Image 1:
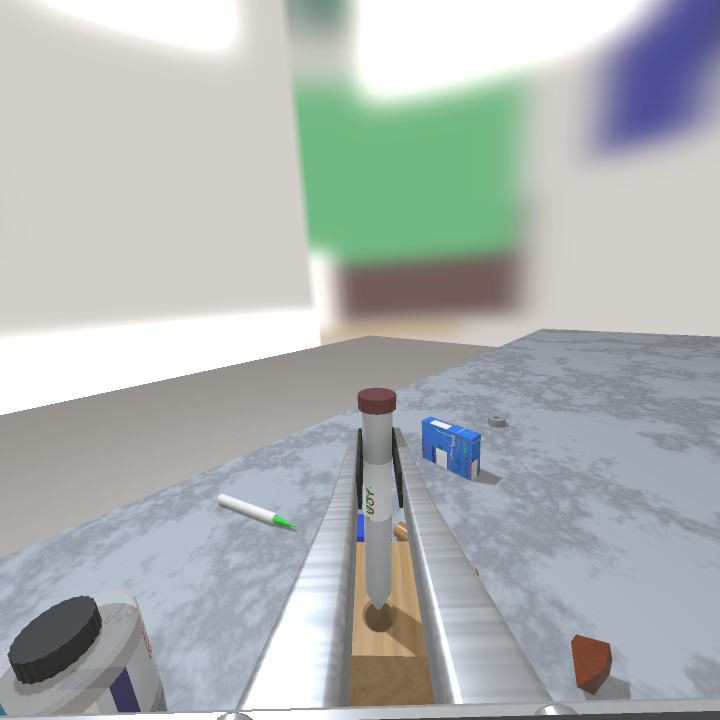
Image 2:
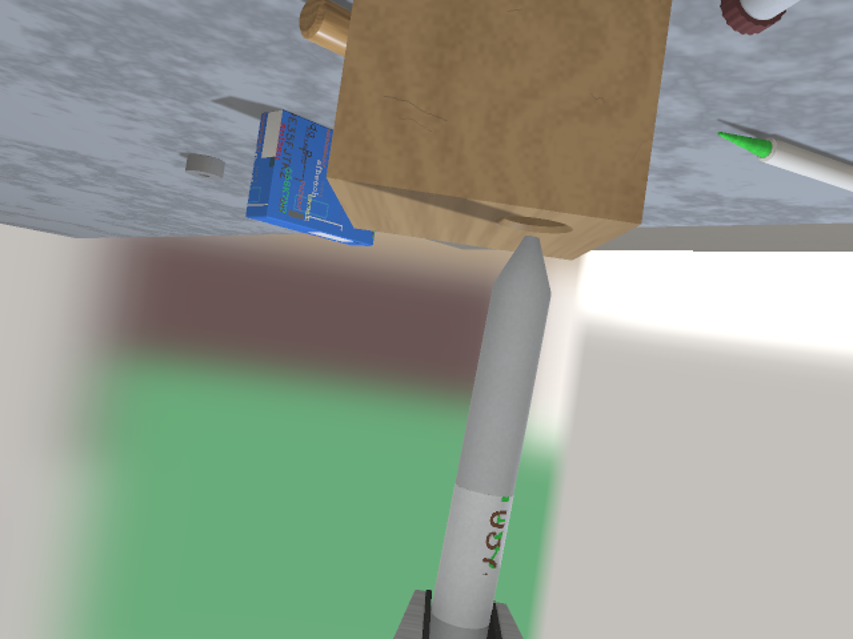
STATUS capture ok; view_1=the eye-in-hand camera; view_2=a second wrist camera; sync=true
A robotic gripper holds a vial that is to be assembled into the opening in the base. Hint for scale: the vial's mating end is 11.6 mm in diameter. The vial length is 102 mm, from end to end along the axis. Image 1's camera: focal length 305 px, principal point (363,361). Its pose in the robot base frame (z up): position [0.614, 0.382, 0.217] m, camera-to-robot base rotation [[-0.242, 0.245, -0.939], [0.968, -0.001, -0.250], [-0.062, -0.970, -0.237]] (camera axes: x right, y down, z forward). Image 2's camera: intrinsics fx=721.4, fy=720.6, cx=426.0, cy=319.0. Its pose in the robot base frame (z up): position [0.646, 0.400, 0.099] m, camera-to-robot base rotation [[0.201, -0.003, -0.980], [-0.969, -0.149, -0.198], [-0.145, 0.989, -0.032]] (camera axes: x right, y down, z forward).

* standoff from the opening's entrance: 2 mm
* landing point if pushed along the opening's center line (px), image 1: (378,609)
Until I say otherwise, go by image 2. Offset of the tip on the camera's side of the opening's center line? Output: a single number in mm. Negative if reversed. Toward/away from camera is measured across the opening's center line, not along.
-2
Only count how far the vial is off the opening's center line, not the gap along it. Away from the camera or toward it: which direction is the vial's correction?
Toward the camera.
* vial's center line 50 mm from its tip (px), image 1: (377,512)
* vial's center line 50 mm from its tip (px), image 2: (484,485)
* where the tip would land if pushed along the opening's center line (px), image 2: (533,226)
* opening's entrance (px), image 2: (533,225)
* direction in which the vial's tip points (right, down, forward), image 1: [0.02, 0.97, 0.23]
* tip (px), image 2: (532,237)
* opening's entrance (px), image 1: (379,614)
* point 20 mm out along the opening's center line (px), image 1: (377,578)
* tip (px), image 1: (378,606)
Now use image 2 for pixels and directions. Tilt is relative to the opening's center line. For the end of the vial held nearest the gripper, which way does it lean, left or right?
left
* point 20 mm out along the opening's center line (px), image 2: (518,325)
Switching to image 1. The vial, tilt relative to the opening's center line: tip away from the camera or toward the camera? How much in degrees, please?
0°
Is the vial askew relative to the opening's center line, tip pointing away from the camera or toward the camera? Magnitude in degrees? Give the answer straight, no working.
0°
